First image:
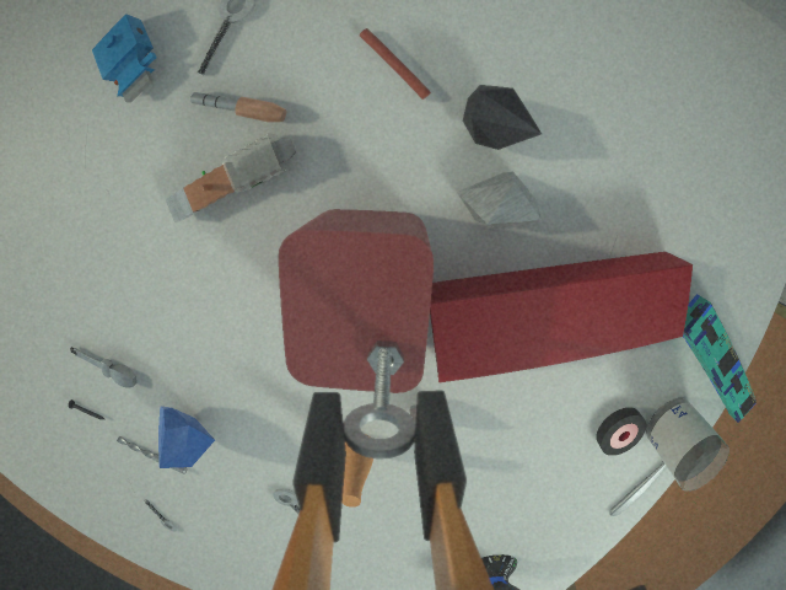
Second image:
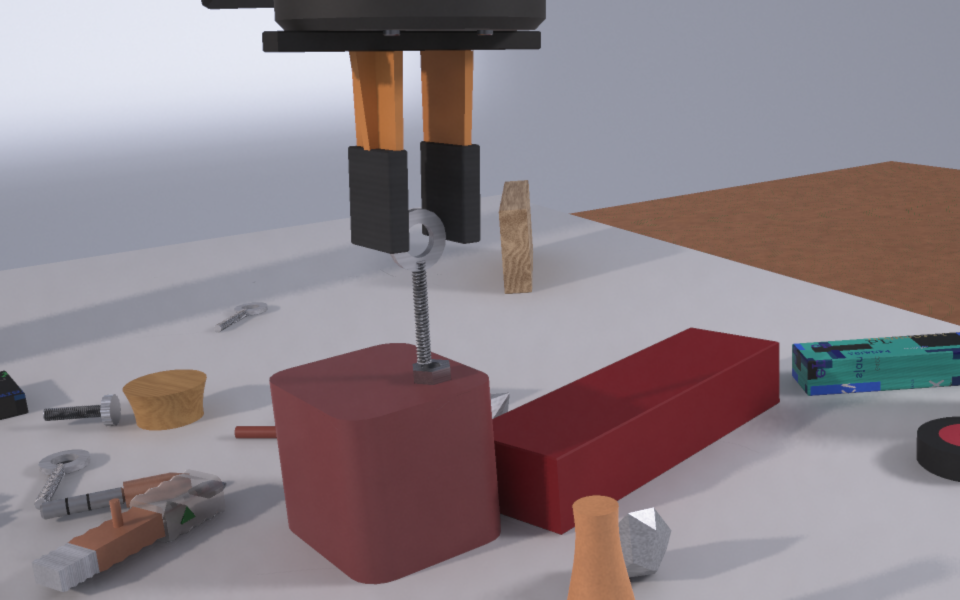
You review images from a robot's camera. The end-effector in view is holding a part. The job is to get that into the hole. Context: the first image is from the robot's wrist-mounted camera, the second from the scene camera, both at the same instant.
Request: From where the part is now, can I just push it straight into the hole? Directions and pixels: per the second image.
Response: Not yet. Shift the part 2.1 mm to the right and 3.0 mm toward the viewer. Then push it straight in.
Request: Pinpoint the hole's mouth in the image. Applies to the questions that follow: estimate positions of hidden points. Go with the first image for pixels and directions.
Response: (385, 360)
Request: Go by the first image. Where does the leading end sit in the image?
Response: (384, 352)
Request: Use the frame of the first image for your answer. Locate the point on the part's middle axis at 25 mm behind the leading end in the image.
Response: (382, 393)
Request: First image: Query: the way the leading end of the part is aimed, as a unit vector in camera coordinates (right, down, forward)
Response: [0.02, -0.38, 0.93]
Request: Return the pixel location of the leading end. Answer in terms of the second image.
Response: (424, 362)
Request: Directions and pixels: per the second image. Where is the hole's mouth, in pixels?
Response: (431, 365)
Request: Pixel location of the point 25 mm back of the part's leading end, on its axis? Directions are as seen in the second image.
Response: (420, 289)
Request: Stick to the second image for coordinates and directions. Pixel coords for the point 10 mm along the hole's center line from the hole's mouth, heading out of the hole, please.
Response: (428, 336)
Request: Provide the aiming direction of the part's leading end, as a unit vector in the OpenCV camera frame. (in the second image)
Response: [0.05, 0.96, 0.26]
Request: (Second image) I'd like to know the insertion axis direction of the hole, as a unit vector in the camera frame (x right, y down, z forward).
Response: [0.08, 0.96, 0.26]
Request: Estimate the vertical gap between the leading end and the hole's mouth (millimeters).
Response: 0.2 mm
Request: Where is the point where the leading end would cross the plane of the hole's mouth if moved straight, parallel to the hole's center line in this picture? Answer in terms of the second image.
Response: (424, 363)
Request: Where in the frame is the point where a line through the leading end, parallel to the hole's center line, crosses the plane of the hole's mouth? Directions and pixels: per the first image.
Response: (384, 352)
